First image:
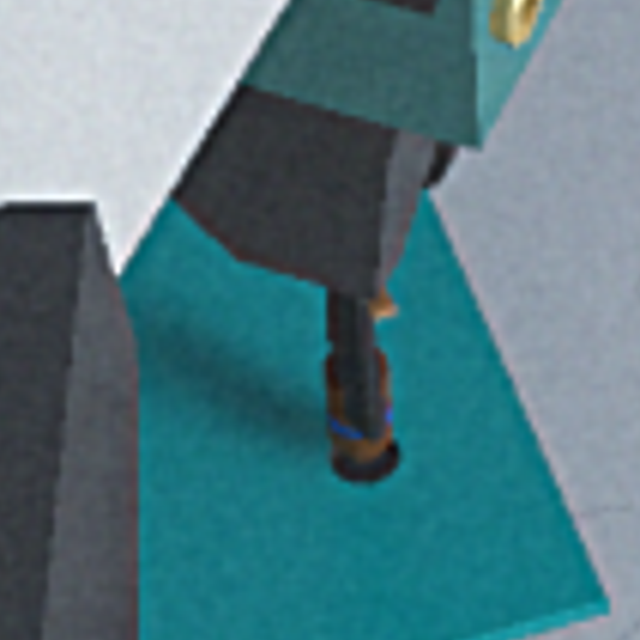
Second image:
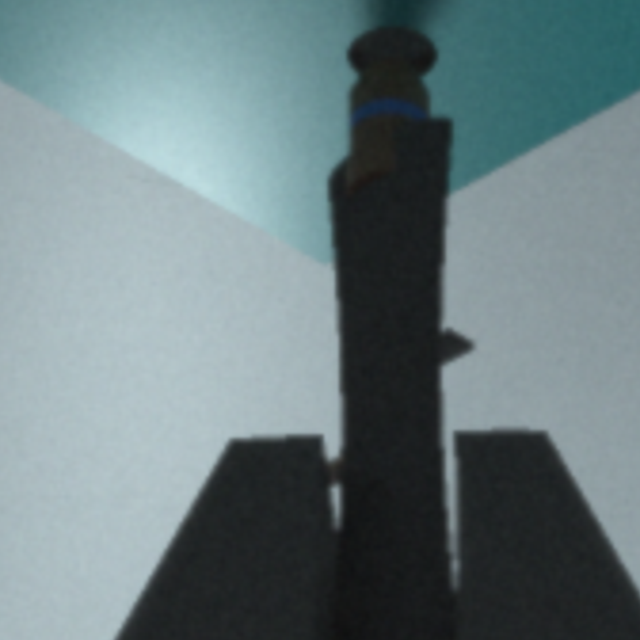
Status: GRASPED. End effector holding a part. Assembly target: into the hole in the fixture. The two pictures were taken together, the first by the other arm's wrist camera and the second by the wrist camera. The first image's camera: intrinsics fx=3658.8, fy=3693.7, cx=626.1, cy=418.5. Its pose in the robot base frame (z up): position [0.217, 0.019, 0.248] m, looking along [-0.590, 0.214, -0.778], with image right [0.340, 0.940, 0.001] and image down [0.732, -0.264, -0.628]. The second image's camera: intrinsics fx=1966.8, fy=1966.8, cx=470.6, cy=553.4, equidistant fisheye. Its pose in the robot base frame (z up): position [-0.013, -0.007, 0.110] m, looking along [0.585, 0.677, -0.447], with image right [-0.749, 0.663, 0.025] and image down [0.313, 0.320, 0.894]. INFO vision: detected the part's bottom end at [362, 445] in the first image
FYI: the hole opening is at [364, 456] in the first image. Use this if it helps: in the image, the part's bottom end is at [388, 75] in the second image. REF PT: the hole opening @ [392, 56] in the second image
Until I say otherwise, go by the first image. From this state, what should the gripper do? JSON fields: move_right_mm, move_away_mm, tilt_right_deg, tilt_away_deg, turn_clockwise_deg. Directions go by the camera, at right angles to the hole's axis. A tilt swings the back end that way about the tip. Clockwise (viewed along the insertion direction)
{"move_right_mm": 0.1, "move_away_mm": 0.2, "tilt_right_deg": 0, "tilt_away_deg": 0, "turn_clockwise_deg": 0}
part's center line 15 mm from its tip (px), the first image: [350, 314]
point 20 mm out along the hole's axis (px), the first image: [349, 280]
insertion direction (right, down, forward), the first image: [0.00, 0.63, 0.78]
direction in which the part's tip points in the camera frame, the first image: [0.00, 0.63, 0.78]
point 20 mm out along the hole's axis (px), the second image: [393, 332]
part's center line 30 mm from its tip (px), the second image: [391, 519]
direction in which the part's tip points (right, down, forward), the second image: [-0.03, -0.89, 0.45]
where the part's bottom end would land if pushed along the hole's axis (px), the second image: [388, 56]
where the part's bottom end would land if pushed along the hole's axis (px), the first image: [363, 458]
